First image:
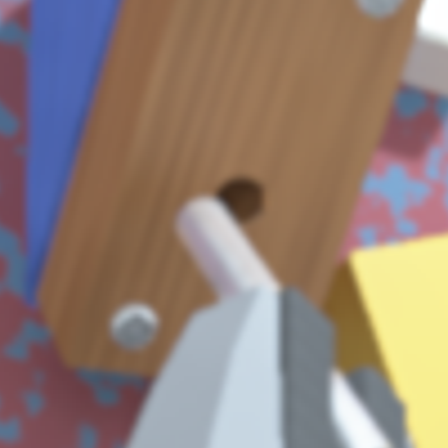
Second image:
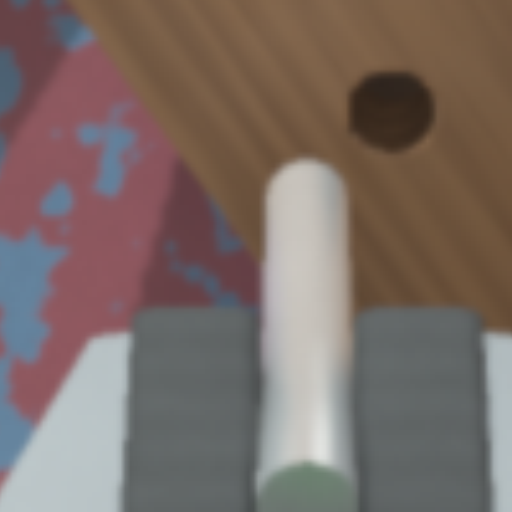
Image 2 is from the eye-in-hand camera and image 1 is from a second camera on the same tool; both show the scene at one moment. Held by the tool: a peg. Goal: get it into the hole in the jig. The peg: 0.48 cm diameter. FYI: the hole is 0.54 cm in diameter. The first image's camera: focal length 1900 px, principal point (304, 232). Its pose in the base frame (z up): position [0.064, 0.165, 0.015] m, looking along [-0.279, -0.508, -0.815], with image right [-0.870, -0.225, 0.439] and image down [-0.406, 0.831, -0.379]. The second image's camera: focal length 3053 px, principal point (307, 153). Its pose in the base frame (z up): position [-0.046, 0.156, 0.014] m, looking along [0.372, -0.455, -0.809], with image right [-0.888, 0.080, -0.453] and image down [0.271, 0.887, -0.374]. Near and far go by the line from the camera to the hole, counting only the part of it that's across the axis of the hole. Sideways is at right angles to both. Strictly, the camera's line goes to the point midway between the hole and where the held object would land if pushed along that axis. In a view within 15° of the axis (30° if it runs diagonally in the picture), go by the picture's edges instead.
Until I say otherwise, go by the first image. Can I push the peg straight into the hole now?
No. Tilt the peg's tail end 3° to the near side, pivoting on its tip. Move the peg 4.1 mm right and 4.3 mm to the far side. Then push it straight in.
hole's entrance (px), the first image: (238, 202)
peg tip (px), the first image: (201, 221)
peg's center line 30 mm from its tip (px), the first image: (313, 389)
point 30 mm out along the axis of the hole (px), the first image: (341, 350)
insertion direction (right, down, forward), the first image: [-0.32, -0.43, 0.84]
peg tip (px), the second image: (307, 198)
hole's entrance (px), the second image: (391, 113)
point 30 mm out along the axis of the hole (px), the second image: (379, 294)
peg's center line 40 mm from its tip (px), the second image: (307, 485)
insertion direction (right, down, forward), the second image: [0.05, -0.33, 0.94]
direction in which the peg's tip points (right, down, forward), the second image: [0.00, -0.33, 0.95]
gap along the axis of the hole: 6.4 mm
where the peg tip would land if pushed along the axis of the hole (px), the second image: (312, 163)
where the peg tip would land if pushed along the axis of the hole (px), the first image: (183, 193)
